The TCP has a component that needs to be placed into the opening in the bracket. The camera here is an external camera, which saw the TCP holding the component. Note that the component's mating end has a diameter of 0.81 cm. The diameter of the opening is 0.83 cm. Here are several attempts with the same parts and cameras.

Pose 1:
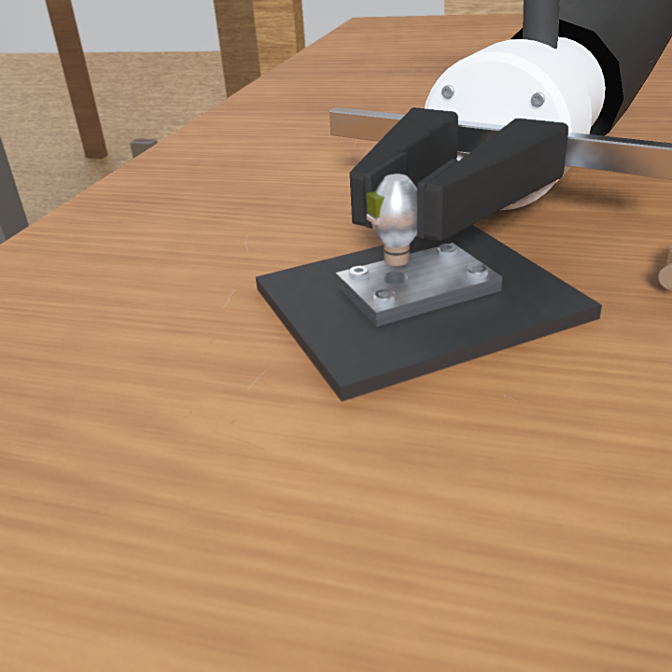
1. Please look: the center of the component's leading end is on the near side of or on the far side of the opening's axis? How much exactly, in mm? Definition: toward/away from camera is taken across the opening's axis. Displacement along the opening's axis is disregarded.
1.4 mm to the far side
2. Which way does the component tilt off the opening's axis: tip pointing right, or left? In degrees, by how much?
0 degrees

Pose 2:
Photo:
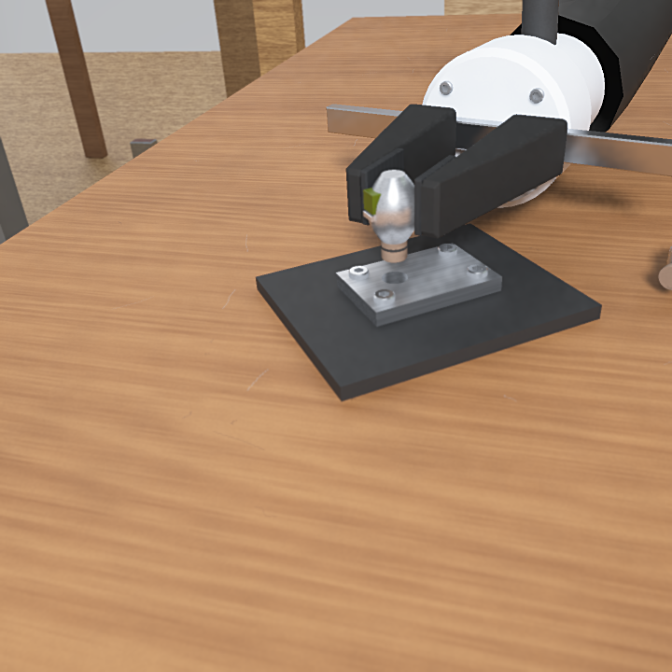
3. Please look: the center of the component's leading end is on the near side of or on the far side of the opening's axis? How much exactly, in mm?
0.0 mm
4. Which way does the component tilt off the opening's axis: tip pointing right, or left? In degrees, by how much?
0 degrees

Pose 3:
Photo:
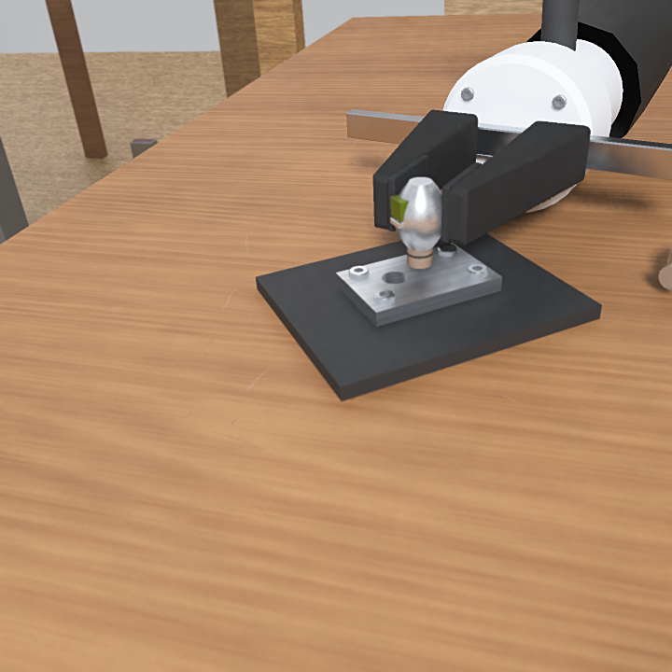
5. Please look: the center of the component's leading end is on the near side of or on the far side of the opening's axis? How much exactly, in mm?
0.9 mm to the far side
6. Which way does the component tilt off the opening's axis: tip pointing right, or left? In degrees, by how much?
0 degrees

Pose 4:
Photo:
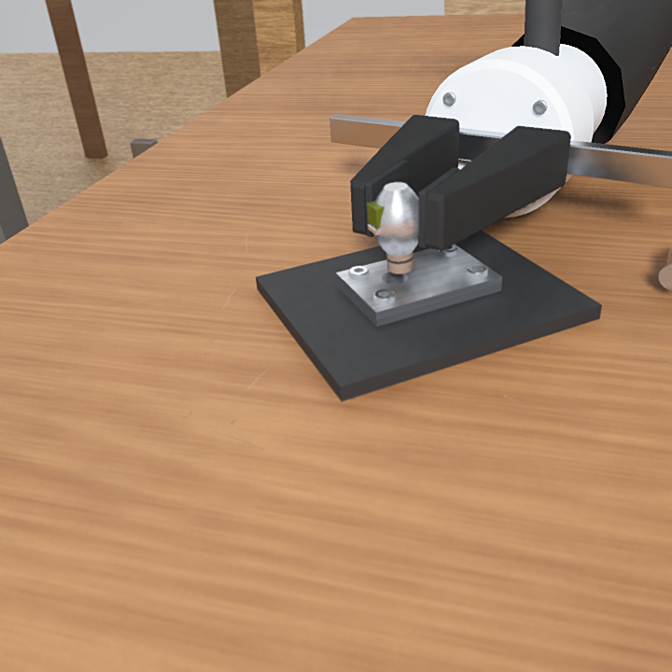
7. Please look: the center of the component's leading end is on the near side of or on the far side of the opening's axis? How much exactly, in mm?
1.1 mm to the near side
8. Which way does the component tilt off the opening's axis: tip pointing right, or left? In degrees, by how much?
2 degrees right

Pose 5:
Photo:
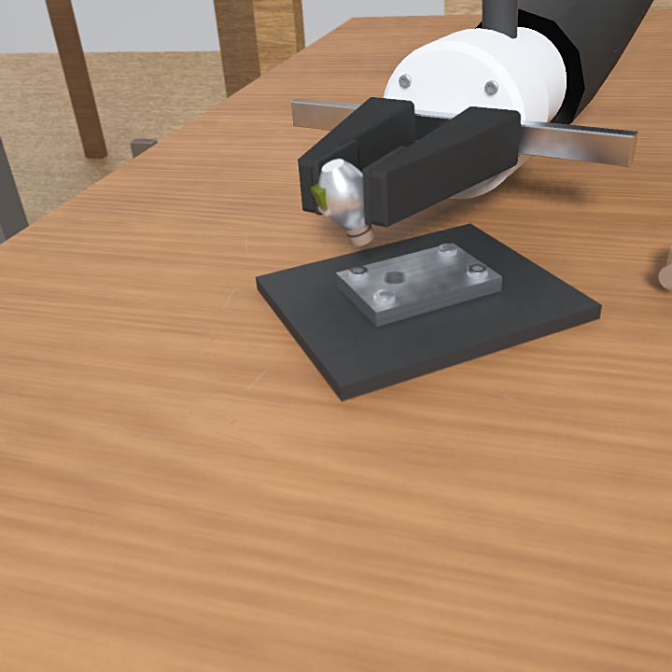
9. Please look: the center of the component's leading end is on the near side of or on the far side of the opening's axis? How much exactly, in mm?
7.1 mm to the far side
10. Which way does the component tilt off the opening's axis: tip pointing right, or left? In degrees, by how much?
17 degrees right

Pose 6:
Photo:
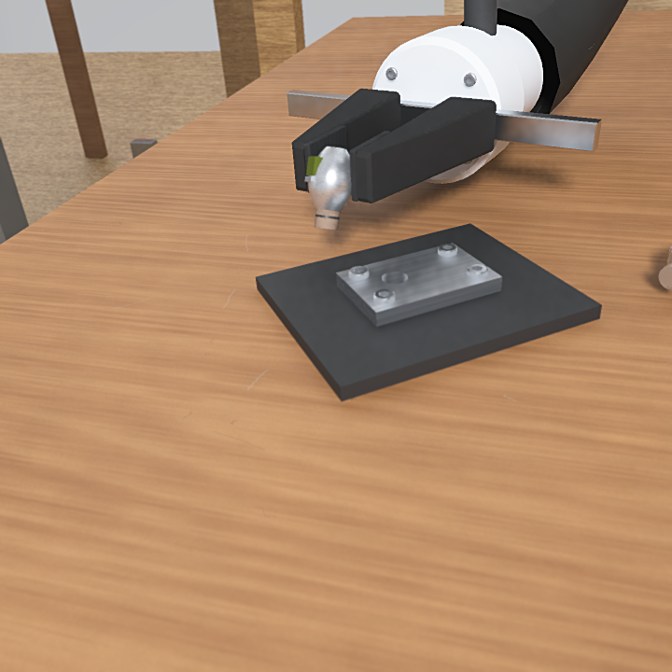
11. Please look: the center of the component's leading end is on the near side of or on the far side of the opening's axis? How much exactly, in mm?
22.8 mm to the far side
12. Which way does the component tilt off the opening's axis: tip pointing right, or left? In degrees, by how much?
10 degrees left

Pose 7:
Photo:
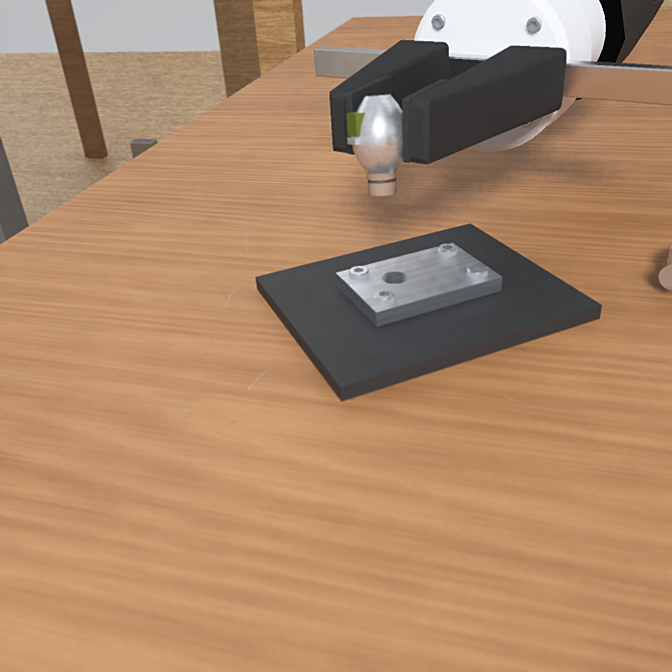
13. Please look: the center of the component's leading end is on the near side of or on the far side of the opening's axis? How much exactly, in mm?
5.3 mm to the near side
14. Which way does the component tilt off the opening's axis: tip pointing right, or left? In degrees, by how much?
1 degree right

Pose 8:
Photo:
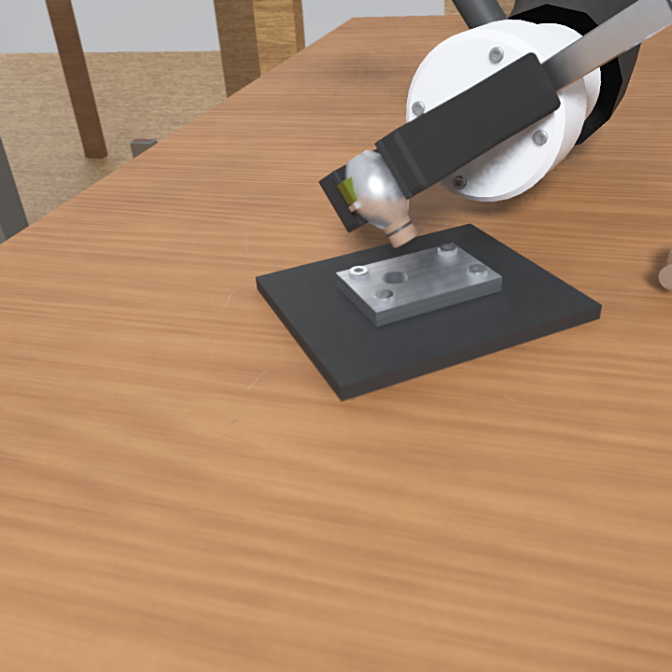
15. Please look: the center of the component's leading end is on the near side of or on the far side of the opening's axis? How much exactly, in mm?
17.8 mm to the near side
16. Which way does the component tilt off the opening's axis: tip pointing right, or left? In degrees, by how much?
29 degrees right
